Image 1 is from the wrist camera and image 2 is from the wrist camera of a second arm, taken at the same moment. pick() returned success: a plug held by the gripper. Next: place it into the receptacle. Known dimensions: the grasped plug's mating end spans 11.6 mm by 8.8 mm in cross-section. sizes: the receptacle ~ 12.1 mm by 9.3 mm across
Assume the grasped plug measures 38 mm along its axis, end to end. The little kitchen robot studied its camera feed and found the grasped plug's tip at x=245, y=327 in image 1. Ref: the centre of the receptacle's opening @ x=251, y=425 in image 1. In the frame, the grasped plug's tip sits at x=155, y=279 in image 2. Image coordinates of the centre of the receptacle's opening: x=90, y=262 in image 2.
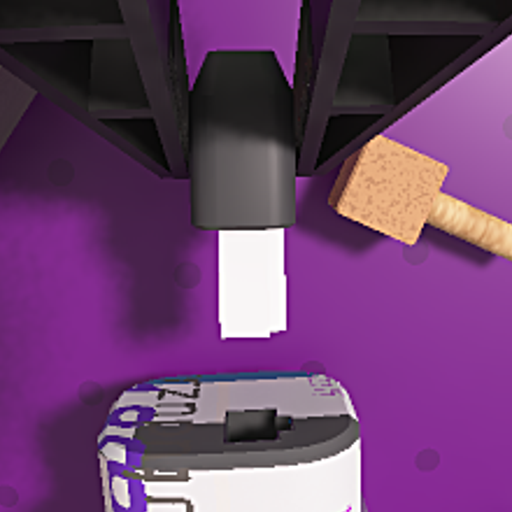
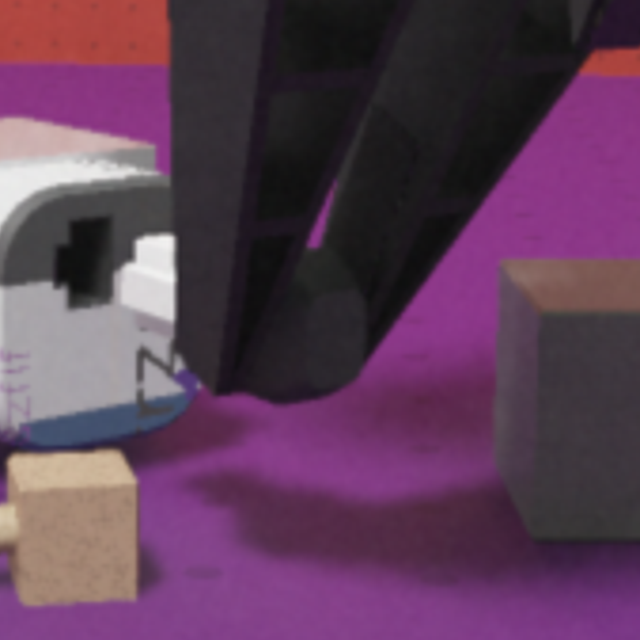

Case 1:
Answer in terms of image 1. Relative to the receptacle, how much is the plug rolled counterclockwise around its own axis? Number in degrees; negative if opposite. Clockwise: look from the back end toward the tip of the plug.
0

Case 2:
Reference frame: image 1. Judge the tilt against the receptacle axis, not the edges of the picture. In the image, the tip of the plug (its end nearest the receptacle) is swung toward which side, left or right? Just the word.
left

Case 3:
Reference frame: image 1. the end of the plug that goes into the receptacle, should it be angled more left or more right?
right
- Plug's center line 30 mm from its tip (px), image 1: x=241, y=114
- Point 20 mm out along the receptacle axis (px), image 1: x=243, y=292
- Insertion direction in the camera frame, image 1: [0.06, 0.99, 0.09]
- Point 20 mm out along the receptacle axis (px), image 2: x=178, y=286
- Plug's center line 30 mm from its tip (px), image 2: x=294, y=325
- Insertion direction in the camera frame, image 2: [-0.64, -0.10, 0.76]
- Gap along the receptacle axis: 14.9 mm
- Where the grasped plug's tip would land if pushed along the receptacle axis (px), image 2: x=90, y=262
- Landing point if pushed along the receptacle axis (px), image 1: x=251, y=425
